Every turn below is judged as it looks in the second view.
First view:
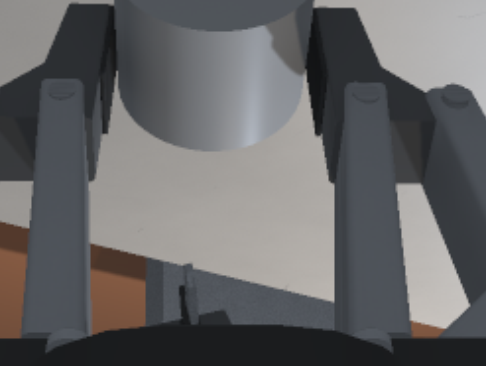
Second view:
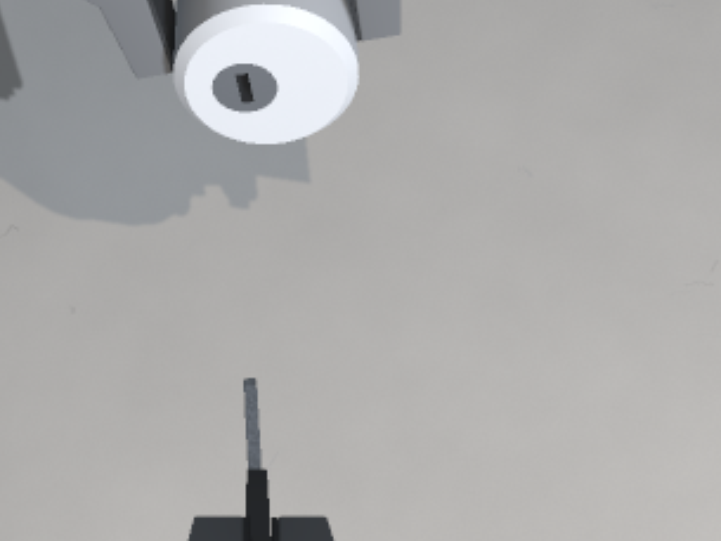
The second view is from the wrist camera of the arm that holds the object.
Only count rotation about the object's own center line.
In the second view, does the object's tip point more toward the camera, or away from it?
away
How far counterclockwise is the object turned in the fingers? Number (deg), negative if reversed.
0
